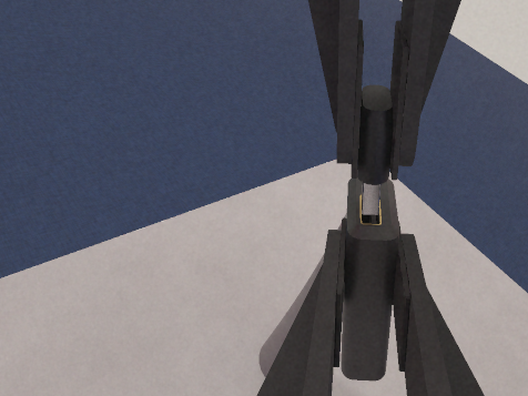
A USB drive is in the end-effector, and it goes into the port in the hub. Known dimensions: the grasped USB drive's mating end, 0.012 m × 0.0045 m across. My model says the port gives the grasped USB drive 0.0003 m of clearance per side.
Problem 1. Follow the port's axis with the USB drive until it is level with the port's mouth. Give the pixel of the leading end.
[369, 208]
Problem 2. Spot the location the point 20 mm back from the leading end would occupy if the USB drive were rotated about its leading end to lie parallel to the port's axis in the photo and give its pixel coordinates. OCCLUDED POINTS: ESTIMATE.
[373, 141]
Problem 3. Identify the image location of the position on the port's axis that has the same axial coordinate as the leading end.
[370, 202]
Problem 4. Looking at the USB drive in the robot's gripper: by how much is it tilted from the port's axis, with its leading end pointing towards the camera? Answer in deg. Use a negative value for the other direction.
0
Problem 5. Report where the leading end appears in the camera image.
[369, 201]
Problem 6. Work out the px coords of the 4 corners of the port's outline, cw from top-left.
[361, 195], [378, 196], [380, 224], [361, 223]
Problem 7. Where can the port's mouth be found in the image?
[370, 209]
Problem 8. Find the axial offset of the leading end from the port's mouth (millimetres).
2.3
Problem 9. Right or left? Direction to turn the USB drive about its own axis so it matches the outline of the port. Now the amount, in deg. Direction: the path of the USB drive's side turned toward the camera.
0°
